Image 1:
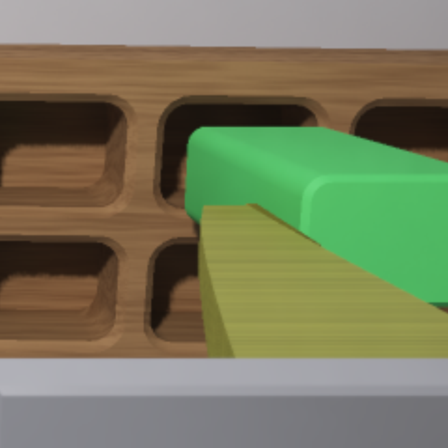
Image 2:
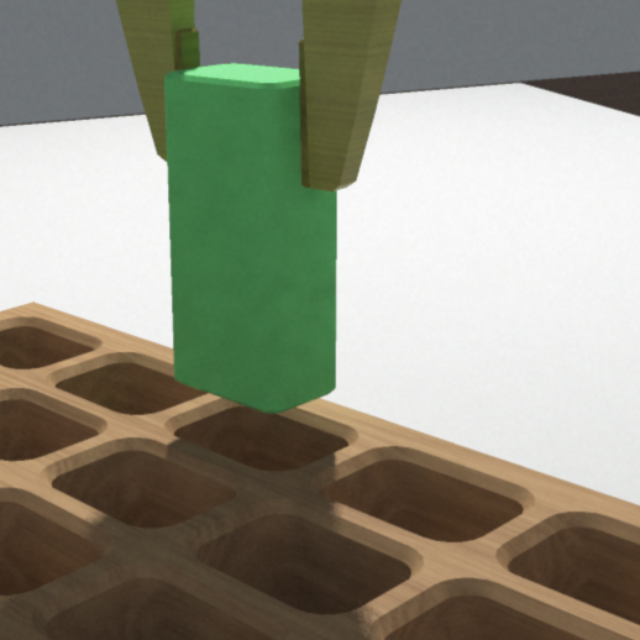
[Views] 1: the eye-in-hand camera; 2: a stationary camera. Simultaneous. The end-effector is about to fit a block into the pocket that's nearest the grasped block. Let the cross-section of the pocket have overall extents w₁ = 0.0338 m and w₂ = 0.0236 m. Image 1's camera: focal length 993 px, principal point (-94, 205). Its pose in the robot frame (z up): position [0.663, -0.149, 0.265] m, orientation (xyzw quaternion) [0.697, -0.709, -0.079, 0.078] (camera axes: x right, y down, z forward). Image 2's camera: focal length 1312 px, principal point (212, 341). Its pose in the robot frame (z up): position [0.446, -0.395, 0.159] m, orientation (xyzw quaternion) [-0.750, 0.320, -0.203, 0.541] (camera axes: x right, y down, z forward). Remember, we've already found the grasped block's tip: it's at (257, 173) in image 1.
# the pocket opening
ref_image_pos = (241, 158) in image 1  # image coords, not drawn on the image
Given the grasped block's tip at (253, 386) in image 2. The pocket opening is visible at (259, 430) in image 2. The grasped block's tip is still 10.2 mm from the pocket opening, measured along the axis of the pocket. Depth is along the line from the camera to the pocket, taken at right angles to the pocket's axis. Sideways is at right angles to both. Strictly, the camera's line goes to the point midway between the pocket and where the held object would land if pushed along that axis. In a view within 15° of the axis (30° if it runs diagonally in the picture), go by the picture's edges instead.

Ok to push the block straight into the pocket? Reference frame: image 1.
Yes. It's lined up and straight, so guide it straight in.
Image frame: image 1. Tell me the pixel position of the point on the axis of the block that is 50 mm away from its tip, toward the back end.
(366, 225)
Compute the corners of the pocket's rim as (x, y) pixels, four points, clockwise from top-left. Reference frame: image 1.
(168, 104), (324, 106), (313, 212), (160, 210)
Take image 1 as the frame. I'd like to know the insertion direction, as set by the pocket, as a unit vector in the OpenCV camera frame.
[0.00, -0.22, 0.98]
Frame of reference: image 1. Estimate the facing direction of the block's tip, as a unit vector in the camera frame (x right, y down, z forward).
[0.00, -0.19, 0.98]
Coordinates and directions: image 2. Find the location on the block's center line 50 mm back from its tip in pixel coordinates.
(250, 139)
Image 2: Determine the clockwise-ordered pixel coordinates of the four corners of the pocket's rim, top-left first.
(162, 425), (243, 393), (359, 434), (278, 471)
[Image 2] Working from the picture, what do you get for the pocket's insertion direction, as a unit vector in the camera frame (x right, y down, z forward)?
[0.04, 0.94, 0.33]
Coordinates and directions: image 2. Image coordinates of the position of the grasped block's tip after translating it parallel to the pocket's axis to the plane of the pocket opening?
(255, 432)
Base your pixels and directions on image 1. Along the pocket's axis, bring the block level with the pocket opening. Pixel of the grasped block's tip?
(241, 165)
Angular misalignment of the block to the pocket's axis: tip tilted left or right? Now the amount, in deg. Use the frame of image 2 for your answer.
Left, 1 degree
